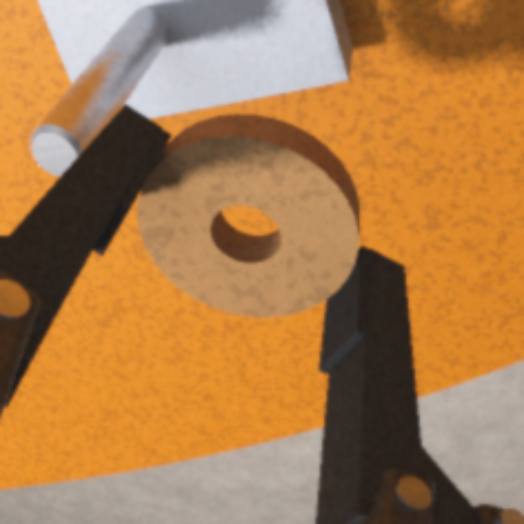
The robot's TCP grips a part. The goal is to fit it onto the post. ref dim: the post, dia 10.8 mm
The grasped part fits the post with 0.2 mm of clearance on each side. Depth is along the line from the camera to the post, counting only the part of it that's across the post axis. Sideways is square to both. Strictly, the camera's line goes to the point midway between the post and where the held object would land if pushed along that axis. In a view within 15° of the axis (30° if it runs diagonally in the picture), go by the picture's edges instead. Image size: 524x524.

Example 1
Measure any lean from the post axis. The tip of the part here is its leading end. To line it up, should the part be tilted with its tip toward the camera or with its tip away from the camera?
Tilt it 3.2° with its tip toward the camera.
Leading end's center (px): (253, 207)
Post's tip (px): (54, 154)
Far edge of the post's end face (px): (48, 171)
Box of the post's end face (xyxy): [32, 132, 77, 175]
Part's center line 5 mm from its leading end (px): (248, 225)
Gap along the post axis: 1.2 mm
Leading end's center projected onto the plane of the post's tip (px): (254, 203)
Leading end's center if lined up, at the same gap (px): (51, 158)
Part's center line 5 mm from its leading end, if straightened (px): (248, 226)
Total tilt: 3.4 deg
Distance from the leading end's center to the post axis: 35.9 mm
